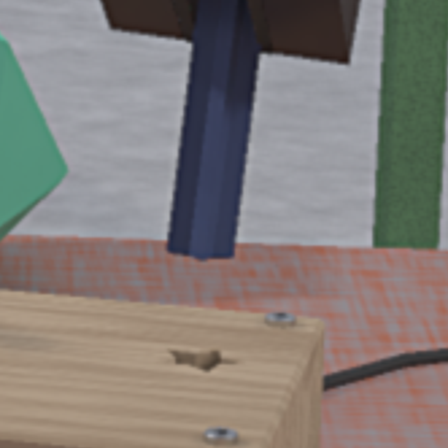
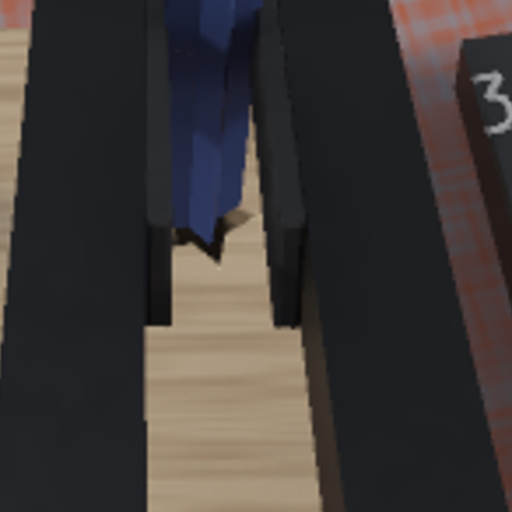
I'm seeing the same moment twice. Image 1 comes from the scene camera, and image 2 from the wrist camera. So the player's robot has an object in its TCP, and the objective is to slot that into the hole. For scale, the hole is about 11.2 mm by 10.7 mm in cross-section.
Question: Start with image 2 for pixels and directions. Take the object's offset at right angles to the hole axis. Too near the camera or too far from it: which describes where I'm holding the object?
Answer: Too near the camera.
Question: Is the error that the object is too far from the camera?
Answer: No
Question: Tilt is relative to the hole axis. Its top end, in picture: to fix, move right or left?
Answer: left
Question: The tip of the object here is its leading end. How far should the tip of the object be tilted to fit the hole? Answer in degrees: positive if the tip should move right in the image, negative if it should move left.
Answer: +5°
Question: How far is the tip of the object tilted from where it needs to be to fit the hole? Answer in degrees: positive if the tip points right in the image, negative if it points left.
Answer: -5°
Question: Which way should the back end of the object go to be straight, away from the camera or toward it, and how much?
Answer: Toward the camera, 2 degrees.
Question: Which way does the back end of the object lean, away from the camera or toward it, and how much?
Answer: Away from the camera, 2 degrees.
